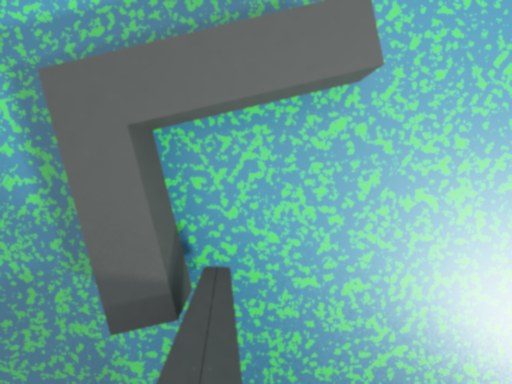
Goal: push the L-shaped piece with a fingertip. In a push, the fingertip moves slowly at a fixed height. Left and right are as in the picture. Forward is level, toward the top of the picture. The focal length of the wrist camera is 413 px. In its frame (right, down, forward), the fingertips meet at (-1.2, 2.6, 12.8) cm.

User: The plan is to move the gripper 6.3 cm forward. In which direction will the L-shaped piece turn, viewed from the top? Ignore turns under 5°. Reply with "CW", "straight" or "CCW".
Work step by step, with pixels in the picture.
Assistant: The push goes from (217, 275) to (216, 67).
In the picture, it goes mostly up.
The center of mass is at (183, 134).
The push's line passes right of the center of mass.
Pushing up, right of the center of mass, turns it counterclockwise.
Answer: CCW

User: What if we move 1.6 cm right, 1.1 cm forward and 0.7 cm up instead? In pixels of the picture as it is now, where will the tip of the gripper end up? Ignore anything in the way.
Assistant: (270, 247)

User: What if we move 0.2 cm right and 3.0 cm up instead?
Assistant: (215, 312)

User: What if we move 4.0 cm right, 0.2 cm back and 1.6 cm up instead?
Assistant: (360, 300)

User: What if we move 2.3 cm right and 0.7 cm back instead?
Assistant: (293, 299)
